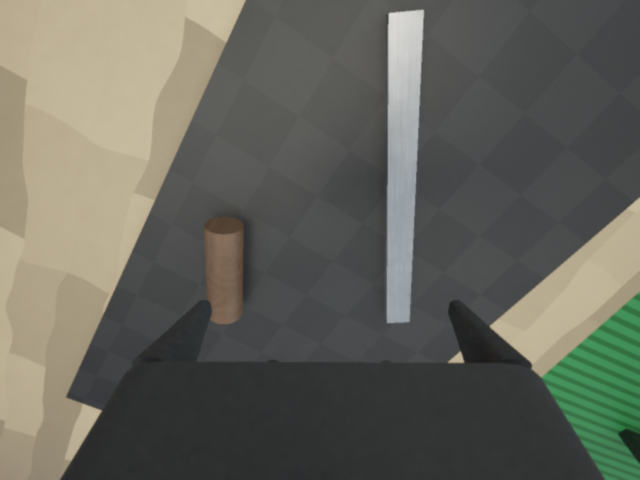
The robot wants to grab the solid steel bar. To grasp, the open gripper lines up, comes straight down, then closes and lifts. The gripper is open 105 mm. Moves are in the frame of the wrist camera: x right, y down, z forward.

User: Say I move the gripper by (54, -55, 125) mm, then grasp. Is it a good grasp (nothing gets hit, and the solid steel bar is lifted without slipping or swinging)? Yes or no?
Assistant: Yes

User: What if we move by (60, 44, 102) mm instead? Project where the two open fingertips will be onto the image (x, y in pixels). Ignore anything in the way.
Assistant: (335, 341) and (481, 341)

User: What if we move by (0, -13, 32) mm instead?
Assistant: (229, 271) and (427, 271)

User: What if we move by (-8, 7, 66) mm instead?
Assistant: (230, 299) and (398, 299)
